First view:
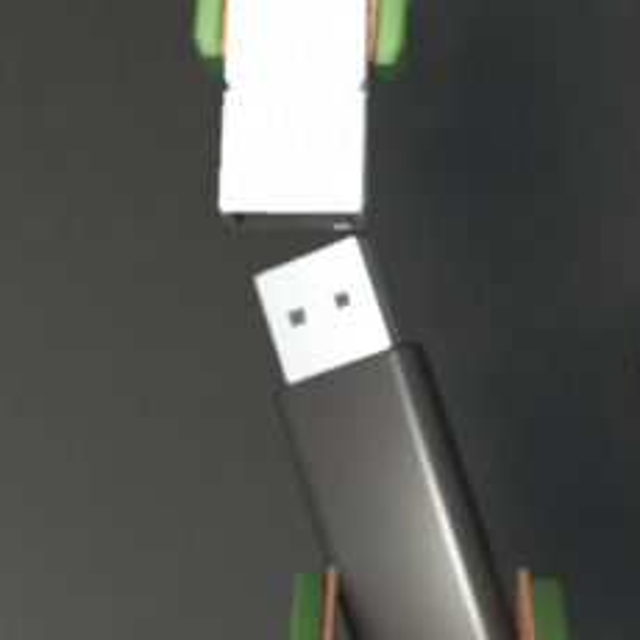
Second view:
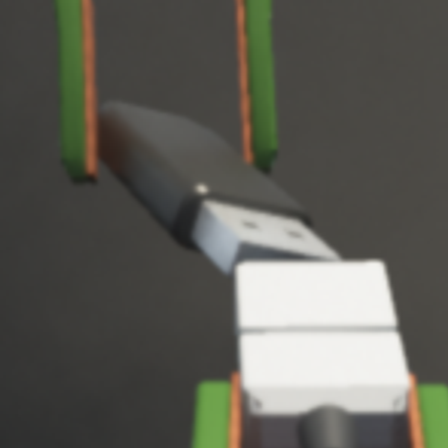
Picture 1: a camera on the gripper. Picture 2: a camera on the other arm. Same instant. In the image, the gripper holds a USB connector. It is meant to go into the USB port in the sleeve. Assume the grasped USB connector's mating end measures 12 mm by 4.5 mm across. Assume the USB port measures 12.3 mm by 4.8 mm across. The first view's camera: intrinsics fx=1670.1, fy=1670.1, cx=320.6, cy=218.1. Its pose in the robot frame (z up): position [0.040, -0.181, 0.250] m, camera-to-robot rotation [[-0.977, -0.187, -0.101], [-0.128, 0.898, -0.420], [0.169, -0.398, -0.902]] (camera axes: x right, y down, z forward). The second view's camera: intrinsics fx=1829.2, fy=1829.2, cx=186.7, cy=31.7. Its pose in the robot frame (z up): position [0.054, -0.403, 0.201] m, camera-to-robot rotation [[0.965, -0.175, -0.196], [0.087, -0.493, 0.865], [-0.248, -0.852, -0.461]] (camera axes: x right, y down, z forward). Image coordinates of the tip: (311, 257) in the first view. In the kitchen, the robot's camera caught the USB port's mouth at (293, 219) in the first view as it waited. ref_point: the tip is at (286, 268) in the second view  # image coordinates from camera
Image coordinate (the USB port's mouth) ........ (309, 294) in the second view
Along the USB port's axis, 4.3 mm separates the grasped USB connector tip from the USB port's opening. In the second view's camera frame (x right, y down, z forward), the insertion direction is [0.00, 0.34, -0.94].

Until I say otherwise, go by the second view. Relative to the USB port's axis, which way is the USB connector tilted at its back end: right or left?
left
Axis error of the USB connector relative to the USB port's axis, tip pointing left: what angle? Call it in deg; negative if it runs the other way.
-19
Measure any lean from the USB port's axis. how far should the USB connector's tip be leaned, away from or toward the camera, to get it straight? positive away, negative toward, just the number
+3°
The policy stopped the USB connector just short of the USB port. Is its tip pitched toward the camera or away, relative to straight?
Its tip is pitched toward the camera.
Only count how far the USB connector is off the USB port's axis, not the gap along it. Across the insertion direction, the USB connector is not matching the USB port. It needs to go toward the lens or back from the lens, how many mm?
Back from the lens, 0.9 mm.
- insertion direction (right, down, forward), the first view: [0.03, -0.96, 0.27]
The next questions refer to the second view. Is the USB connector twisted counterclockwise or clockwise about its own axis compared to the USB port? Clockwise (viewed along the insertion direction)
counterclockwise
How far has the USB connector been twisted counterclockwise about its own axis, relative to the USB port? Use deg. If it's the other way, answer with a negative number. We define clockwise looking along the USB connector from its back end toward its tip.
20
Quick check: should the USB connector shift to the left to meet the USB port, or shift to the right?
It should shift to the right.
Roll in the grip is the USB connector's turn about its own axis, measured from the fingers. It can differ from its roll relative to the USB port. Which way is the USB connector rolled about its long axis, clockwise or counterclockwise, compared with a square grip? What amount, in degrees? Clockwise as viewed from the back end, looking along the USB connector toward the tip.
counterclockwise, 22 degrees
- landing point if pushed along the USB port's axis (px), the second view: (288, 288)
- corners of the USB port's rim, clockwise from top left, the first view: (232, 212), (350, 213), (352, 225), (238, 224)
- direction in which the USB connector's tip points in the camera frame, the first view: [-0.30, -0.93, 0.20]
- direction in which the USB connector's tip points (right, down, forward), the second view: [0.32, 0.24, -0.92]
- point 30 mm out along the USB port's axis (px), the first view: (283, 506)
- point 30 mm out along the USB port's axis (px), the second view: (292, 172)
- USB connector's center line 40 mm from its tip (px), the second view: (165, 153)
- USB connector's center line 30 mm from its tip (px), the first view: (401, 536)
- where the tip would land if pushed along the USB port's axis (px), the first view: (312, 217)
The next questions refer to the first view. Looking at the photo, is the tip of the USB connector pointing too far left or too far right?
It's pointing too far left.
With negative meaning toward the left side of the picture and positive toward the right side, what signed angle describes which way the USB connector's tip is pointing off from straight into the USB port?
-19°
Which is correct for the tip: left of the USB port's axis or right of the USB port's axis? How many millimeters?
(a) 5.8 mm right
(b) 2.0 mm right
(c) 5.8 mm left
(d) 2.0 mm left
b
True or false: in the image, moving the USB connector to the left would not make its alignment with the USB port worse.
True
